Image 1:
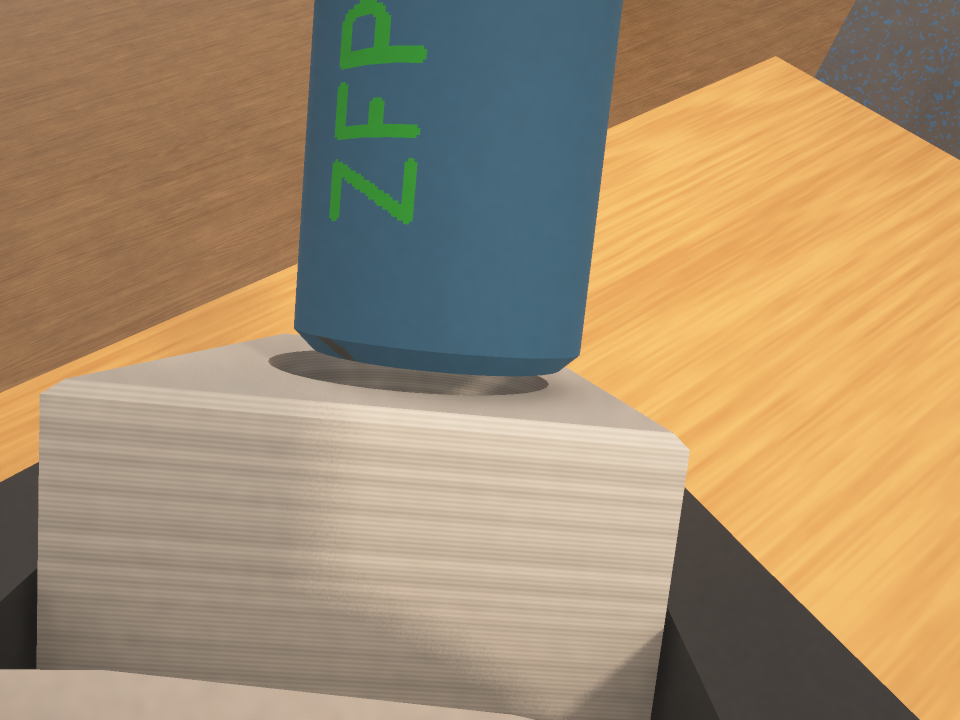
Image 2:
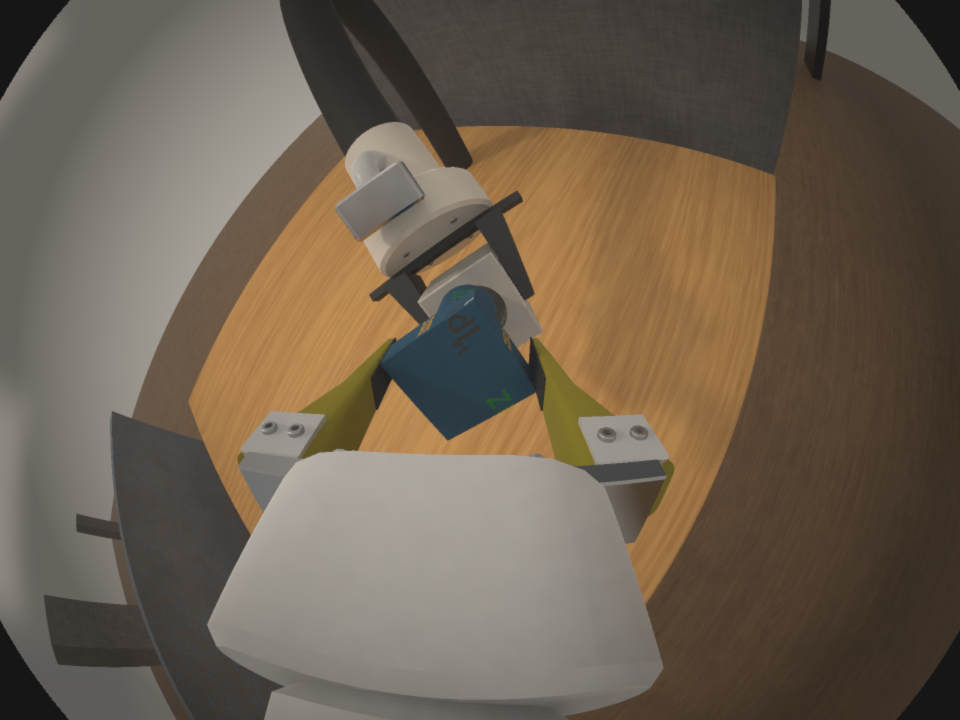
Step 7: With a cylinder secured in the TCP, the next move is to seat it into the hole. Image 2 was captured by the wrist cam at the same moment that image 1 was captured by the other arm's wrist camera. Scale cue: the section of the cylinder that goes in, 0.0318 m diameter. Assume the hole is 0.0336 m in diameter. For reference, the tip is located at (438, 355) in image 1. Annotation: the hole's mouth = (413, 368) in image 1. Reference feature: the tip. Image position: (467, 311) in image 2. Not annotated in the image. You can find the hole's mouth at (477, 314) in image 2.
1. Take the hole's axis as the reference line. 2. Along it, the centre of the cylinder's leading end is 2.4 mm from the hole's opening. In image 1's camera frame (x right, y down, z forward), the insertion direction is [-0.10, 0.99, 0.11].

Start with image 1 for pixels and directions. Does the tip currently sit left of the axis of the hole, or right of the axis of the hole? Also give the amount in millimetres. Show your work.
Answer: Tip at (438, 355), hole at (413, 368)
Gap along the axis ≈ 2.4 mm
Pushed straight in, it lands at (436, 376)
Its miss has a component of 23.8 px right
Scale that way ≈ 8.39 px/mm
Offset = 23.8 / 8.39 = 2.8 mm
=> 2.8 mm right
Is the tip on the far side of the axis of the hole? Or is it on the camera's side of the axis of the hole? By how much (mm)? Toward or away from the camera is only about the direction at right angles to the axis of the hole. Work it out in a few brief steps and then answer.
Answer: Image 1: tip at (438, 355), hole at (413, 368)
Image 2: tip at (467, 311), hole at (477, 314)
Let g be the gap along the axis, d the offset away from image 1's camera, and s the offset to the right in image 1
s ≈ 2.8 mm
In image 1 it looks 1.7 mm out along the axis: 0.99 g + 0.14 d = 1.7
In image 2 it looks -1.4 mm out along the axis: 0.31 g + 0.74 d + 0.6 s = -1.4
Solving: g = 2.5 mm, d = -5.2 mm
=> 5.2 mm to the camera's side
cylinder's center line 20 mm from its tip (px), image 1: (455, 176)
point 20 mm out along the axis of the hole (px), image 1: (427, 204)
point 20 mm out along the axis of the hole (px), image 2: (477, 326)
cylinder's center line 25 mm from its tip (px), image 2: (465, 326)
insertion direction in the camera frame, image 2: [0.00, -0.43, 0.90]
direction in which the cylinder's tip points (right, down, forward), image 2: [0.00, -0.43, 0.90]
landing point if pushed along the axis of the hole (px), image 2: (468, 310)
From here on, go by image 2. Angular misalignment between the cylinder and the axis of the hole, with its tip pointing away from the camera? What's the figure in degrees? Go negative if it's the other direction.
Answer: 0
